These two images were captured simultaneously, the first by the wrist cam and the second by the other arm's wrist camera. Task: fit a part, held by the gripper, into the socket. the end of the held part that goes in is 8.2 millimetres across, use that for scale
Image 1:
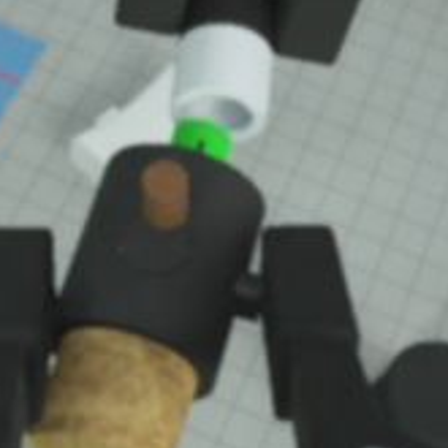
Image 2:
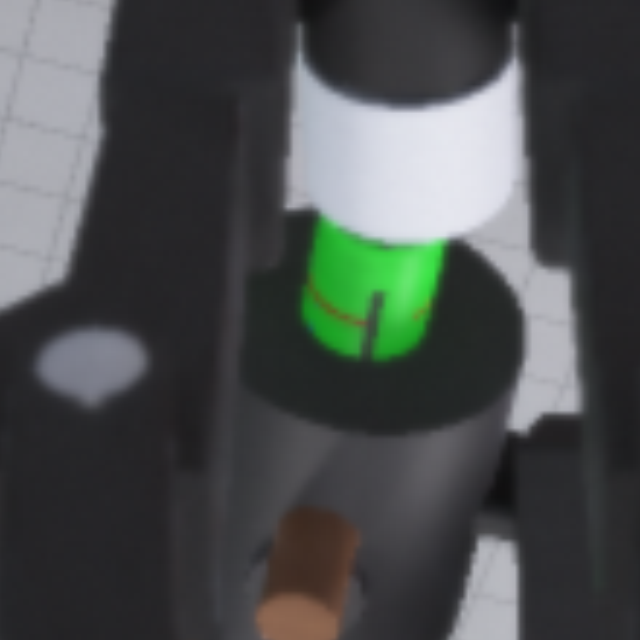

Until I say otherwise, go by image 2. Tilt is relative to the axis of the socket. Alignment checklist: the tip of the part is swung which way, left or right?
right
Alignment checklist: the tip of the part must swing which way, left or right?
left
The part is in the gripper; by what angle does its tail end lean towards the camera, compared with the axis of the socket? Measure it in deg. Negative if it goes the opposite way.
-1.1
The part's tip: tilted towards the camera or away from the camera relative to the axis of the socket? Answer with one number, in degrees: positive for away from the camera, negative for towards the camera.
-1.1
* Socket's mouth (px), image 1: (217, 116)
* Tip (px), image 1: (203, 135)
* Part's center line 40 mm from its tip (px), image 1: (116, 402)
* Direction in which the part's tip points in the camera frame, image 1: [0.27, -0.86, 0.44]
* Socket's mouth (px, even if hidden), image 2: (409, 174)
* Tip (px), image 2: (385, 210)
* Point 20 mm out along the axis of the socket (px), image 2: (411, 405)
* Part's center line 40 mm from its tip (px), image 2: (300, 625)
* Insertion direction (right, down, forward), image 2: [-0.01, -0.81, -0.58]
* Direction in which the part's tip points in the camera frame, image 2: [0.16, -0.79, -0.59]
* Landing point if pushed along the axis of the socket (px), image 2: (385, 171)
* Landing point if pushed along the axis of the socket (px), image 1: (205, 115)
